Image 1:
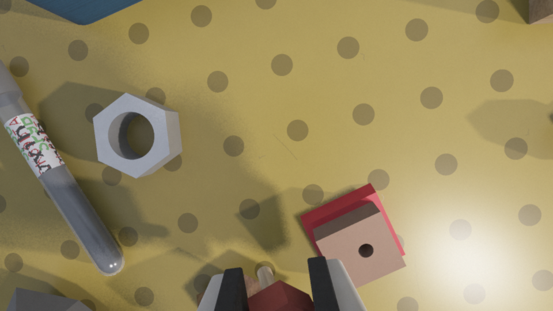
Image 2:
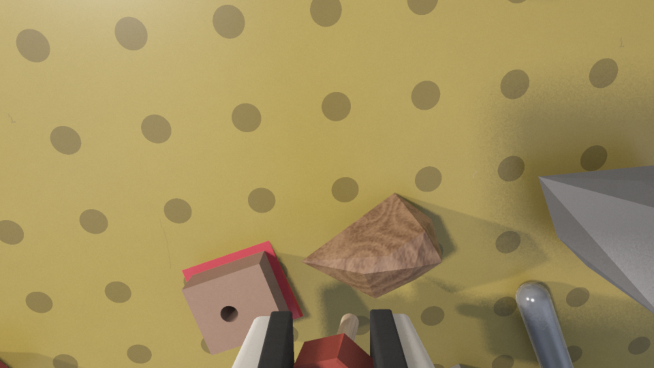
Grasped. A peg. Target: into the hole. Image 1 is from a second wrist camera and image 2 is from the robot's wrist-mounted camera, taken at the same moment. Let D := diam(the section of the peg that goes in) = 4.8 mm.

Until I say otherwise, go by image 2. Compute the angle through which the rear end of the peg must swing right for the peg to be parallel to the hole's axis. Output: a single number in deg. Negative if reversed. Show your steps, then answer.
Leading end at [350, 320]
20 mm back along its center line: [338, 364]
If it were straight, that would be at [354, 365]
The difference has a component of 16.5 px left
At about 4.28 px/mm, that's 16.5 / 4.28 = 3.9 mm
Its rear end leans asin(3.9 / 20) = 11° that way, so its leading end points right
=> 11
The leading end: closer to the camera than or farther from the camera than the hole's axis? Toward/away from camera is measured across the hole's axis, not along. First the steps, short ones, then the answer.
Image 2: leading end at [350, 320], hole at [229, 314]
Image 1: leading end at [264, 272], hole at [366, 250]
Let g be the gap along the axis, d the offset away from image 2's camera, and s the offset to the right in image 2
s ≈ 34.1 mm
In image 2 it looks -10.0 mm out along the axis: 0.52 g + 0.83 d - 0.21 s = -10.0
In image 1 it looks -7.4 mm out along the axis: 0.5 g - 0.75 d - 0.43 s = -7.4
Solving: g = 4.8 mm, d = -6.5 mm
=> Closer
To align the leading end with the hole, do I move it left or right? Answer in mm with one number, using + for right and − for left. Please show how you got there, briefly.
Leading end at [350, 320], hole at [229, 314]
Gap along the axis ≈ 5.0 mm
Pushed straight in, it lands at [349, 311]
Its miss has a component of 118.1 px right
Scale that way ≈ 3.47 px/mm
Offset = 118.1 / 3.47 = 34.0 mm
=> -34.0
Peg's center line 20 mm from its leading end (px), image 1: [276, 308]
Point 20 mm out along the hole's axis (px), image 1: [382, 283]
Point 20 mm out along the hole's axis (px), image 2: [211, 355]
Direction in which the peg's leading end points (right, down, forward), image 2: [0.20, -0.21, 0.96]
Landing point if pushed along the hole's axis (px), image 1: [264, 264]
